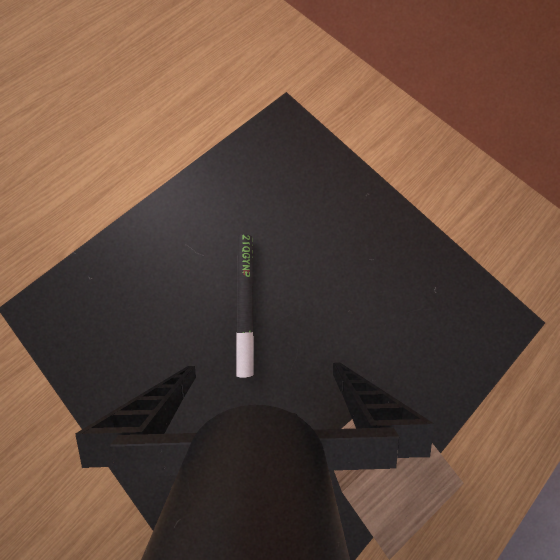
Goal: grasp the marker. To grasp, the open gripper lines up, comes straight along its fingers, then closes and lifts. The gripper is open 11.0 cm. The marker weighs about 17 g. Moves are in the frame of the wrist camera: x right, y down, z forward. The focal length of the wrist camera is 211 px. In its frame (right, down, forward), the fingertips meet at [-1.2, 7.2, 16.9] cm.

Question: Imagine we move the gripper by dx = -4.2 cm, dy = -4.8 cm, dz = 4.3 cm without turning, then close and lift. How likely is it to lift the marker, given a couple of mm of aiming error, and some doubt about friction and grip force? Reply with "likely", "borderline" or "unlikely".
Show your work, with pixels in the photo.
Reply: Open fingertips: [171, 304] and [281, 302]
Their height above the table: 1.0 cm
Way in: clear.
The fingers overlap it by 0.8 cm from their tips.
Width at the pads: 1.5 cm
Once gripped, the pads press on it about 15° from head-on.
Weight: about 17 g
Center of mass: [244, 302]
The pads can hold that.
Answer: likely

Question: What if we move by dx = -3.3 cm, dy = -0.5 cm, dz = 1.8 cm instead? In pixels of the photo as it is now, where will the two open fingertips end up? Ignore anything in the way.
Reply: [166, 357] and [291, 354]

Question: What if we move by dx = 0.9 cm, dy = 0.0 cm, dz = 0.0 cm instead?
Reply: [207, 371] and [344, 368]
